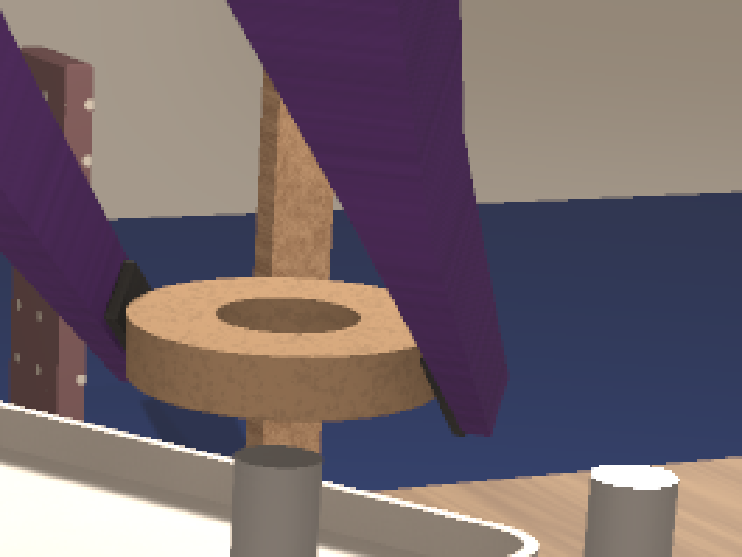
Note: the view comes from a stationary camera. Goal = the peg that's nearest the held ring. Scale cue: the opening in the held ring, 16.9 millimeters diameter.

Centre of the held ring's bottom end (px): (286, 377)
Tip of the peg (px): (278, 456)
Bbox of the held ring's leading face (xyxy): [125, 336, 445, 422]
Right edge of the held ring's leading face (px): (446, 383)
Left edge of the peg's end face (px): (234, 454)
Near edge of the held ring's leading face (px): (284, 422)
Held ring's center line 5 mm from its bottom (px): (287, 335)
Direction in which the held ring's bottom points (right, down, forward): [-0.04, 0.95, 0.32]
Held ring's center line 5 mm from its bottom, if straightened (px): (288, 335)
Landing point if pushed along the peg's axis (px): (282, 445)

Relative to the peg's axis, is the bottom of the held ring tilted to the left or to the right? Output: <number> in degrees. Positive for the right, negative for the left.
1

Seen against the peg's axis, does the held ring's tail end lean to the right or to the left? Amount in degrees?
Left, 1°

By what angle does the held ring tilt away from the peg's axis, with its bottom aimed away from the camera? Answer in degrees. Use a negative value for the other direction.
2

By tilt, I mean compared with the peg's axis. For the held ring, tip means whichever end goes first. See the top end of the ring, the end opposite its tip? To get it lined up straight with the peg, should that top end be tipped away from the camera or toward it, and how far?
Away from the camera, 2 degrees.

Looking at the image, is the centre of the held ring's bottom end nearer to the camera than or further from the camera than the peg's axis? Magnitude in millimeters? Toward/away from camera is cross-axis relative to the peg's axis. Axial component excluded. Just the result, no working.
Further, 4.8 mm

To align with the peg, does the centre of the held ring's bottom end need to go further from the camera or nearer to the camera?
Nearer
